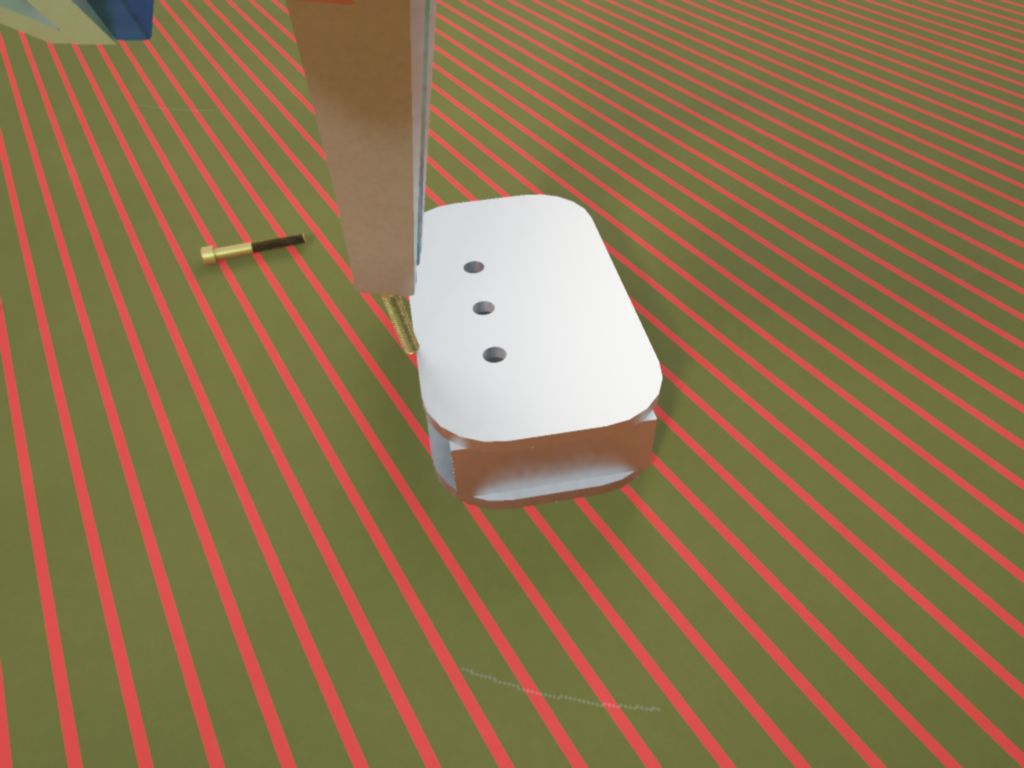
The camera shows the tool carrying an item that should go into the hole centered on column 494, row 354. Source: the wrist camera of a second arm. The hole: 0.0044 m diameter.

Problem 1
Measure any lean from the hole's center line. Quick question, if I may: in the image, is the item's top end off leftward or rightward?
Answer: It is off 10° leftward.
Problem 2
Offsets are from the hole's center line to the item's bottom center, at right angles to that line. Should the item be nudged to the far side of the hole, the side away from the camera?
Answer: No
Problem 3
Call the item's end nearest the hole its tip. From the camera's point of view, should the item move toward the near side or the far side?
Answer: Toward the near side.
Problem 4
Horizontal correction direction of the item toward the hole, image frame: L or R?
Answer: R
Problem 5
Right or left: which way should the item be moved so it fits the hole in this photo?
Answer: right
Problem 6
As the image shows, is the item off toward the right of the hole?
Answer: No
